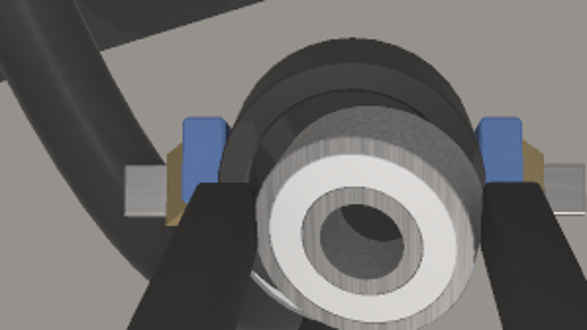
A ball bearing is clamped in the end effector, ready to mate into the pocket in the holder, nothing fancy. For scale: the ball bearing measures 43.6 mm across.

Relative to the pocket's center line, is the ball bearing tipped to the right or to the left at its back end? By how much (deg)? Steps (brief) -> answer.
Leading end at [378, 206]
10 mm back along its center line: [367, 229]
If it were straight, that would be at [379, 225]
The difference has a component of 11.6 px to the left
At about 5.13 px/mm, that's 11.6 / 5.13 = 2.3 mm
Its back end leans asin(2.3 / 10) = 13° that way, so its leading end points to the right
Answer: left, 13°
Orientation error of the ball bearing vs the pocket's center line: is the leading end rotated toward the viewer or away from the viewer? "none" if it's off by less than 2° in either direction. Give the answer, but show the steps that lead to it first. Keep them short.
Leading end at [378, 206]
10 mm back along its center line: [367, 229]
If it were straight, that would be at [379, 225]
The difference has a component of 5.1 px away from the viewer
At about 4.72 px/mm, that's 5.1 / 4.72 = 1.1 mm
Its back end leans asin(1.1 / 10) = 6° that way, so its leading end points toward the viewer
Answer: toward
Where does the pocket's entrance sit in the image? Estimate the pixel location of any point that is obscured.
[352, 194]
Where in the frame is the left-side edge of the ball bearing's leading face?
[277, 194]
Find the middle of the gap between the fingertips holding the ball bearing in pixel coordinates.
[369, 217]
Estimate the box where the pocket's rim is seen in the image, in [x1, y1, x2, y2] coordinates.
[248, 93, 456, 286]
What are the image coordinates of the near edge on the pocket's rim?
[352, 92]
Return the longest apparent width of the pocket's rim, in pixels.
208 px
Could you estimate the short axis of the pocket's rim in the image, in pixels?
194 px
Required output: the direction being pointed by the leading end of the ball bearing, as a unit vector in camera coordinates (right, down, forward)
[0.20, -0.48, 0.85]
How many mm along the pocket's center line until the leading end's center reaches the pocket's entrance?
7.6 mm
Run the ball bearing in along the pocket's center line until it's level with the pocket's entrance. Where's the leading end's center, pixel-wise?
[378, 192]
